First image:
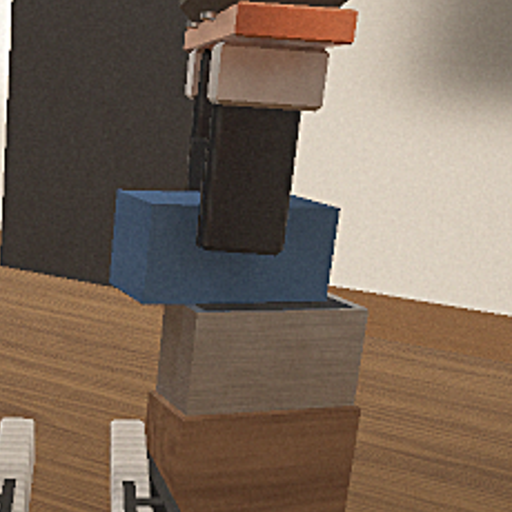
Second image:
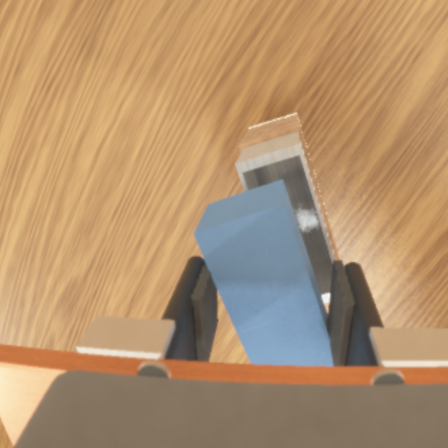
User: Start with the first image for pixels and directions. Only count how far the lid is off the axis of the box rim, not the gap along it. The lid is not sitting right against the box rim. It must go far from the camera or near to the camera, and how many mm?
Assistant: Near to the camera, by 2.5 mm.
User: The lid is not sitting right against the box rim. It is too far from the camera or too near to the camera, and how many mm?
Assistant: Too far from the camera, by 2.5 mm.
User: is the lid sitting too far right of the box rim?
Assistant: no
